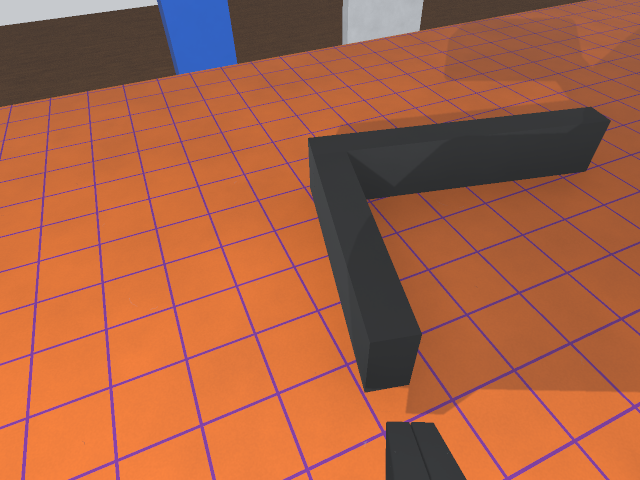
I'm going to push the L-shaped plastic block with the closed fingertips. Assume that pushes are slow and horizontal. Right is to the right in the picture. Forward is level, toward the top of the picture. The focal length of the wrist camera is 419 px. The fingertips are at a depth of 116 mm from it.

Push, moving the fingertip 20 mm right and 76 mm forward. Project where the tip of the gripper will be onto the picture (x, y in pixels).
(429, 257)

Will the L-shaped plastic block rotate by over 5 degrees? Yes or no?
No
